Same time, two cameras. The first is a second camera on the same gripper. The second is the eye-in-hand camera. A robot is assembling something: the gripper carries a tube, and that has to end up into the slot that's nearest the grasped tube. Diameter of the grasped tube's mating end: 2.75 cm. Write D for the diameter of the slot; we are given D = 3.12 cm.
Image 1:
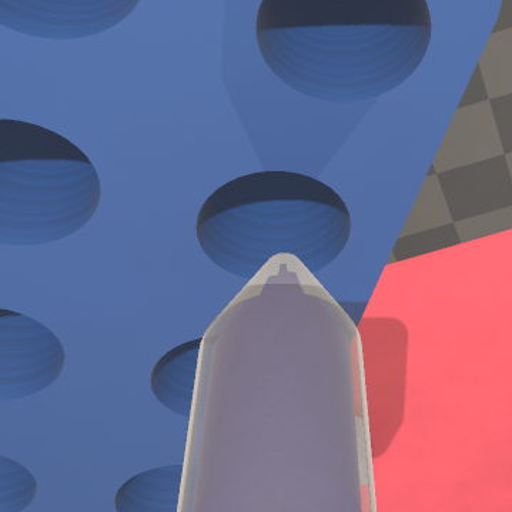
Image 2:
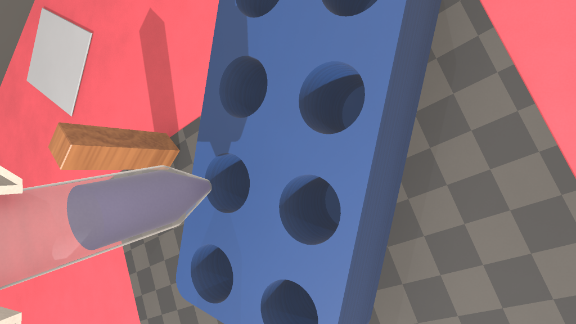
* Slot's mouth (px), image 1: [274, 228]
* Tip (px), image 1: [283, 267]
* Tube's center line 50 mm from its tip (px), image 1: [279, 473]
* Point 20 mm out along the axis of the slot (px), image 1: [272, 301]
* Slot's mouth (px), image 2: [226, 183]
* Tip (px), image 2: [206, 186]
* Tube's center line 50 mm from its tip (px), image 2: [110, 211]
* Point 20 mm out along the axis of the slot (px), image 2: [197, 184]
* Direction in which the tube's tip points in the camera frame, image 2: [0.53, -0.14, 0.84]
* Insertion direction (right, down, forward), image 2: [0.54, 0.01, 0.84]
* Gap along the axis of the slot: 12 mm
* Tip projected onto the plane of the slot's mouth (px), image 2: [223, 185]
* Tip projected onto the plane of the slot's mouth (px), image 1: [284, 224]
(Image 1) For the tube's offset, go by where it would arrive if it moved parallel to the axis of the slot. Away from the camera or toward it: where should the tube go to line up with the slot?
Away from it
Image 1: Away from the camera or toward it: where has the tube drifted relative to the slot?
Toward it
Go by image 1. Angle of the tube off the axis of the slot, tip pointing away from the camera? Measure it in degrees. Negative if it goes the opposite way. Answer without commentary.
8
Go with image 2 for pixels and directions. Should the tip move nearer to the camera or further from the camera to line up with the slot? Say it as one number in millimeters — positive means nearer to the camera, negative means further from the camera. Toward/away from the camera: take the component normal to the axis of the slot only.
2
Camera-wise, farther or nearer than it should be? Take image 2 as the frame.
Farther
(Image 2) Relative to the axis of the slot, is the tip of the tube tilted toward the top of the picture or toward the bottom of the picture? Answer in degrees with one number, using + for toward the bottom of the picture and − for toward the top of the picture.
-8
